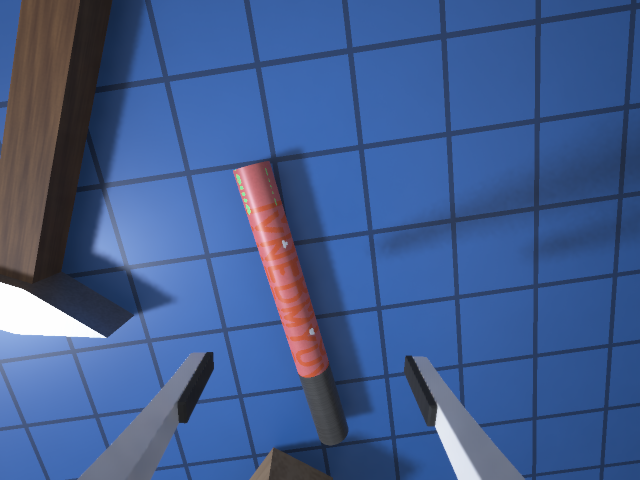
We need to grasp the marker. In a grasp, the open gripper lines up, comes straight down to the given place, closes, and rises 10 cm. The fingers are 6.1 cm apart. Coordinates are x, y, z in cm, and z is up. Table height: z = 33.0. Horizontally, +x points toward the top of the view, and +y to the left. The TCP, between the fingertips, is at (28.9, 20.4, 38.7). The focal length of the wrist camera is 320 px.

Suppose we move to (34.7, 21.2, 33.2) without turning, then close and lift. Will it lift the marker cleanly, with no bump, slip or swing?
Yes.

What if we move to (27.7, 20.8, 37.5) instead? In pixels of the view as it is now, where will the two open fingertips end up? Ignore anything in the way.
(213, 369) and (380, 372)

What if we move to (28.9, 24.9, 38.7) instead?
(69, 361) and (263, 364)

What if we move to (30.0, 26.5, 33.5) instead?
(115, 273) and (246, 277)

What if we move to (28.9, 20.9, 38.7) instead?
(198, 360) and (388, 363)
